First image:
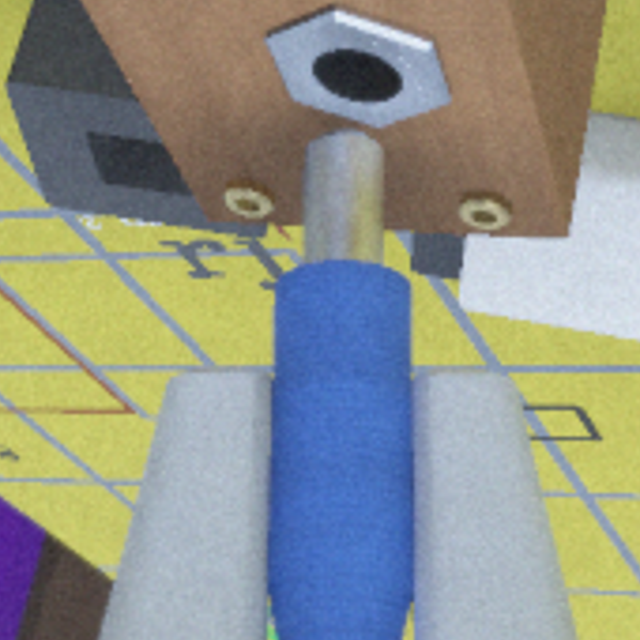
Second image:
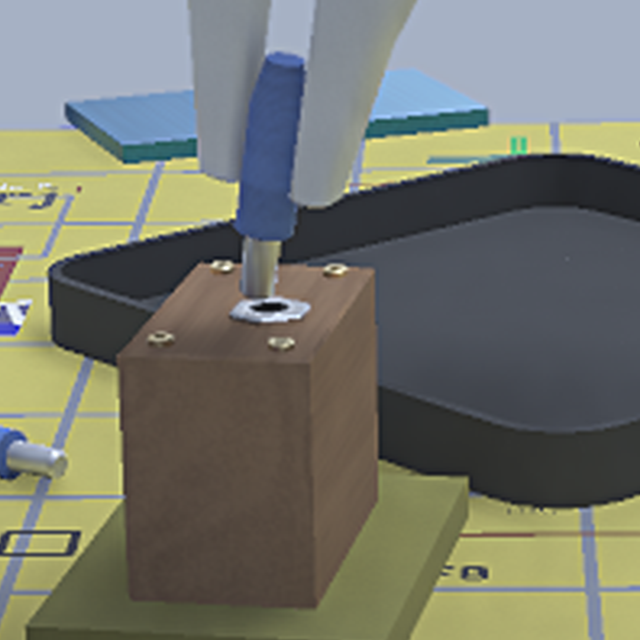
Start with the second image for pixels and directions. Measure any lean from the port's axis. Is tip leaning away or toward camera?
away
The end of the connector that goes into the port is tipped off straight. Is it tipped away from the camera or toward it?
away
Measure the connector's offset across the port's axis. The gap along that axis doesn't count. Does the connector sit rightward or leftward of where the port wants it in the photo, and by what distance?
Leftward, 2 mm
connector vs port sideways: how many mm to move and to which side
2 mm, right
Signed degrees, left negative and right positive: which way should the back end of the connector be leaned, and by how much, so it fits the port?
-8°
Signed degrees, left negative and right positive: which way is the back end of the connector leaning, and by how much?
+8°
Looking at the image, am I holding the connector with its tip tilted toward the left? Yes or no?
Yes
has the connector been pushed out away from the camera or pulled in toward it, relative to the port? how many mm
pulled in toward the camera, 3 mm
